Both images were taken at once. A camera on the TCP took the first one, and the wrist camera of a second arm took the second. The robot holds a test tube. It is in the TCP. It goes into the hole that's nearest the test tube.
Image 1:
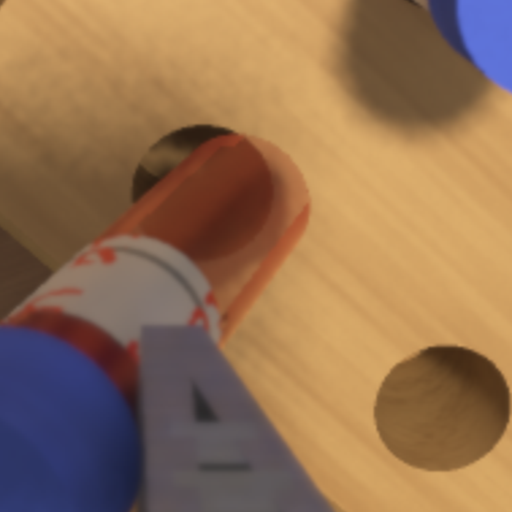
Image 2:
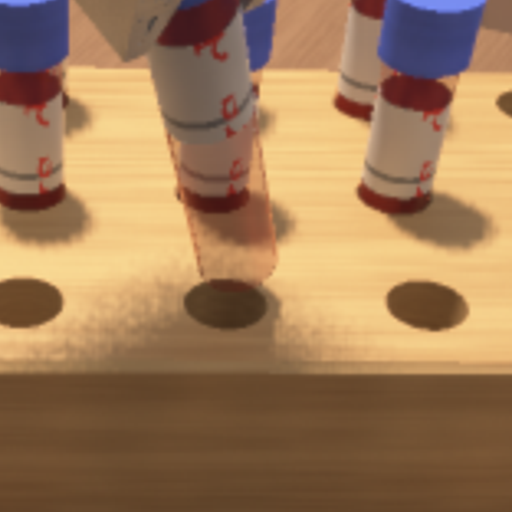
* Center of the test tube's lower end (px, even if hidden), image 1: (244, 198)
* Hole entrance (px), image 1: (202, 193)
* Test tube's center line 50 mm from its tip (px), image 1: (83, 376)
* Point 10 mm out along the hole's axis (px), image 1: (209, 219)
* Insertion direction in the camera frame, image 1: [0.00, -0.26, 0.97]
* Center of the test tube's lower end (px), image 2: (238, 263)
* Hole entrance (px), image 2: (225, 303)
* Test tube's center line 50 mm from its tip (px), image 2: (194, 41)
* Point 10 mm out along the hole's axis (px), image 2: (230, 258)
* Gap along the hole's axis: 0.006 m
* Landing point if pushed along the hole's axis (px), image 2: (235, 292)
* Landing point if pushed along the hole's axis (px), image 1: (238, 183)
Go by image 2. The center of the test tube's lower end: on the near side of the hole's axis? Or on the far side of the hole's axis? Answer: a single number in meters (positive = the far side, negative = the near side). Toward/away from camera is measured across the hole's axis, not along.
0.004
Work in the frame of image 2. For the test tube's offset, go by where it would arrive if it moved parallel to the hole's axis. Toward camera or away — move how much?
4 mm toward the camera.
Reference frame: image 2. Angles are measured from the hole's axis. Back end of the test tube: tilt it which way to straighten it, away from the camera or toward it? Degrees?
Away from the camera, 16°
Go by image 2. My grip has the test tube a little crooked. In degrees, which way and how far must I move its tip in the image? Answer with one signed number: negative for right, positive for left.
12°
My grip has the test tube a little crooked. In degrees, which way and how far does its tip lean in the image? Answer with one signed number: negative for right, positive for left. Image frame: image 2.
-12°
